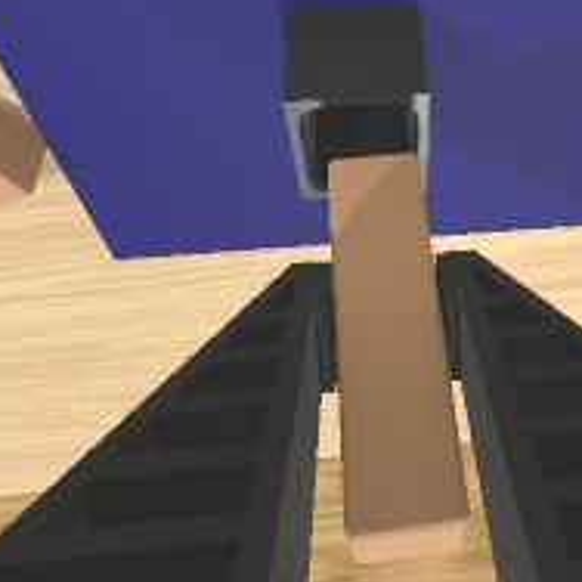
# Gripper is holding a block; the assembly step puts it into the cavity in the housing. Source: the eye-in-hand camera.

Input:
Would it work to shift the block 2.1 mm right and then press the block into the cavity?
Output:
Not yet. That move goes the wrong way. Swing the block's tail end 2° left, pivoting on its tip. Move the block 2.1 mm left. Then slide it straight in.
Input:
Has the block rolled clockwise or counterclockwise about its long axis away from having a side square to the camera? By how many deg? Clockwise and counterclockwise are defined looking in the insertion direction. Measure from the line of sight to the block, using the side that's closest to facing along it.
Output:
Clockwise, 1°
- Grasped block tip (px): (374, 187)
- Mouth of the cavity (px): (361, 150)
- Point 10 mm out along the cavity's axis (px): (363, 196)
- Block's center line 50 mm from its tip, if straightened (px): (390, 501)
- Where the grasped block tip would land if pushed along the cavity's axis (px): (373, 150)
